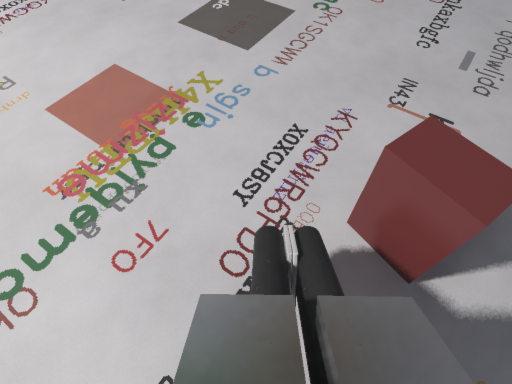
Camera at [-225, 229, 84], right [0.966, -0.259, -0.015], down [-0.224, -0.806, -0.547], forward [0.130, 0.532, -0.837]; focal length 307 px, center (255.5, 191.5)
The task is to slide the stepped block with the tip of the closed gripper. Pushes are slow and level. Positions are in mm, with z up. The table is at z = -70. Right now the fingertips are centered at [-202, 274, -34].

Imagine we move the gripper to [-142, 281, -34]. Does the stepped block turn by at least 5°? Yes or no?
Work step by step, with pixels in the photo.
The push goes from [287, 249] to [410, 202].
In the photo, it goes mostly right.
The center of mass is at [424, 204]. Projected to the push's height, it's at [434, 193].
The push's line passes through the center of mass.
Pushing right, through the center of mass, slides it with almost no turn.
Answer: No
